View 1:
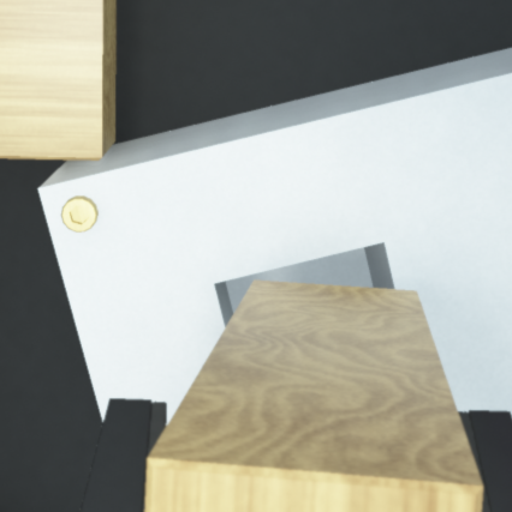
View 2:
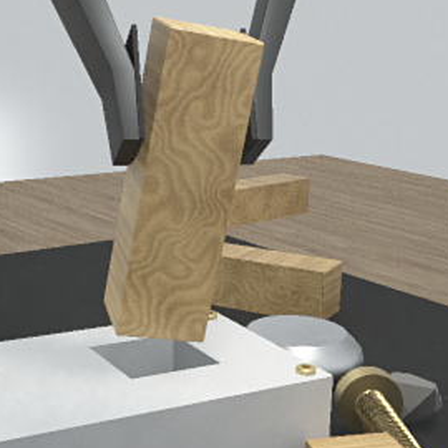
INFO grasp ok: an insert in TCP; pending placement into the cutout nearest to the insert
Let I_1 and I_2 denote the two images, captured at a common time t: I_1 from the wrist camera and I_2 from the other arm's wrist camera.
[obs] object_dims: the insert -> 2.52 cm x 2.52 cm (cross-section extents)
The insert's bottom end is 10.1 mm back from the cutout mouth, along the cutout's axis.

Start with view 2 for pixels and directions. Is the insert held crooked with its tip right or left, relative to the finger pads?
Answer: left
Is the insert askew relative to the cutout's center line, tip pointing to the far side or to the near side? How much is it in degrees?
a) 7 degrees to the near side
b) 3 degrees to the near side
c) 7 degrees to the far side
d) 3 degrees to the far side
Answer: d
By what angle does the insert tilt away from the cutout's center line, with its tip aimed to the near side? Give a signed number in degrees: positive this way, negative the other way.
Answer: -3
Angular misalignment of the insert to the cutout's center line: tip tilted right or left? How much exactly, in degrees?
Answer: 9 degrees left
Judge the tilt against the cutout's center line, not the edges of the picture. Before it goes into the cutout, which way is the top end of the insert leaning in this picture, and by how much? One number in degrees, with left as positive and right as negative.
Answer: -9°
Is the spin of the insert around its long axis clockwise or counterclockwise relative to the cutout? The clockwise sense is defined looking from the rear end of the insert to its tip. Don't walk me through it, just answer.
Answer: clockwise
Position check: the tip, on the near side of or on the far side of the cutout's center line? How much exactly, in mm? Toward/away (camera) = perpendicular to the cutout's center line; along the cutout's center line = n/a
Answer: 0.3 mm to the near side
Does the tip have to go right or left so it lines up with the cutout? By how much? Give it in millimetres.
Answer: 0.8 mm right
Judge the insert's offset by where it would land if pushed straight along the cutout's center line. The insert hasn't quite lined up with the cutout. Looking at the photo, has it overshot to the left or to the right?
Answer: It has overshot to the left.
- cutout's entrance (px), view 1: (318, 344)
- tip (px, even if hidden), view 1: (330, 364)
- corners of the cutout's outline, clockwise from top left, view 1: (213, 283), (384, 242), (421, 404), (254, 444)
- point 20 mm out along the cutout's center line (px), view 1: (332, 386)
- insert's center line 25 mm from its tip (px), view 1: (325, 409)
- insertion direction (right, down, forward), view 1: [-0.04, -0.15, 0.99]
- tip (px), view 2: (152, 322)
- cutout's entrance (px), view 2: (154, 355)
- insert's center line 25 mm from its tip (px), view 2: (167, 241)
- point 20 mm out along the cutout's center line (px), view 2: (155, 289)
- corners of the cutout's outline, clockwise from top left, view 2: (88, 347), (174, 334), (221, 363), (131, 379)
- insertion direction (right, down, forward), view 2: [-0.04, 0.97, 0.22]
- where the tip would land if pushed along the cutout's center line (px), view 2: (151, 355)
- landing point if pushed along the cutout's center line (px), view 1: (323, 344)
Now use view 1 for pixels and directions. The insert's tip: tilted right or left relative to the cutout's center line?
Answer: right
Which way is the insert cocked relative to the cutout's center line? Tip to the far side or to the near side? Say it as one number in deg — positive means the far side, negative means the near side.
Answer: 7
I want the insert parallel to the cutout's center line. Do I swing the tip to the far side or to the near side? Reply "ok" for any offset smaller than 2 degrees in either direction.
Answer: near side
